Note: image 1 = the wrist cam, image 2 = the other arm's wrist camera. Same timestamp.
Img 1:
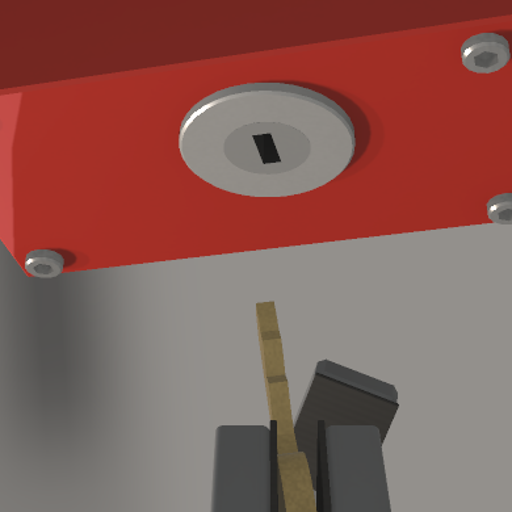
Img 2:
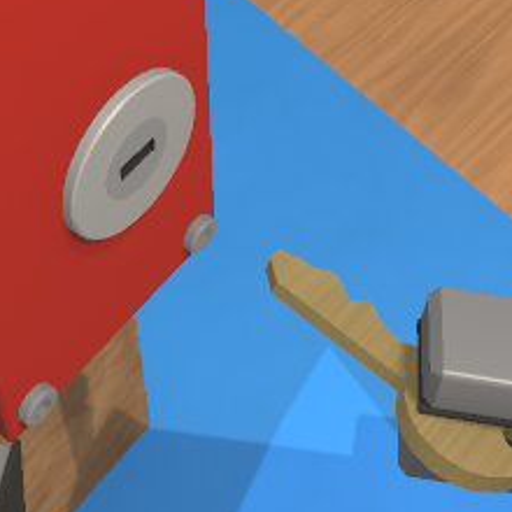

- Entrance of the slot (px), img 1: [266, 148]
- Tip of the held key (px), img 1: [264, 305]
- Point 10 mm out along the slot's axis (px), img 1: [266, 203]
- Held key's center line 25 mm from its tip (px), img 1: [290, 476]
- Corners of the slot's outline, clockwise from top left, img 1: [252, 135], [270, 132], [281, 161], [263, 164]
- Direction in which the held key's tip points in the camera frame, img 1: [-0.13, -0.78, 0.61]
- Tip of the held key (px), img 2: [272, 259]
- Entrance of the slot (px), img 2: [137, 158]
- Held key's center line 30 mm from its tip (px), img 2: [459, 403]
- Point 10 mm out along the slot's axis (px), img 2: [193, 193]
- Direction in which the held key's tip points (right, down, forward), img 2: [-0.77, -0.56, 0.30]
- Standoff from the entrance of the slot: 25 mm
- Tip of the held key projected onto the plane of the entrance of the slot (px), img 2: [124, 167]
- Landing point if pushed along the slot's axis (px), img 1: [266, 159]
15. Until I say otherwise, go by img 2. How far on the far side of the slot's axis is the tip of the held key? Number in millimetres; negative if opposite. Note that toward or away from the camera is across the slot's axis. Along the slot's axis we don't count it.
-2
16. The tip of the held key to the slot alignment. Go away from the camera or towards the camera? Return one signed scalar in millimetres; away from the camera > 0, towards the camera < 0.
2
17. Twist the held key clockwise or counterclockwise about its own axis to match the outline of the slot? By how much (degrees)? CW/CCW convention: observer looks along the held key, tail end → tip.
Counterclockwise, 13°
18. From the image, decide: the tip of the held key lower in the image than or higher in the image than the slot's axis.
Lower
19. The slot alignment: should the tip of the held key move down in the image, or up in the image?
Up
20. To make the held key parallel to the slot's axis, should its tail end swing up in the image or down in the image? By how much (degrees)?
Up, 6°
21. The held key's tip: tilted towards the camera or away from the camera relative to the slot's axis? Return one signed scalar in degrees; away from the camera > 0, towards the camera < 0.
-6
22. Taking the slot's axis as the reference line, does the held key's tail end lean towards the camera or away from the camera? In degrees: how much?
Away, 6°
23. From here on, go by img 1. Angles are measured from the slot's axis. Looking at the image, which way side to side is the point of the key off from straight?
Left
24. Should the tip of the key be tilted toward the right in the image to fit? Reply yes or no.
yes
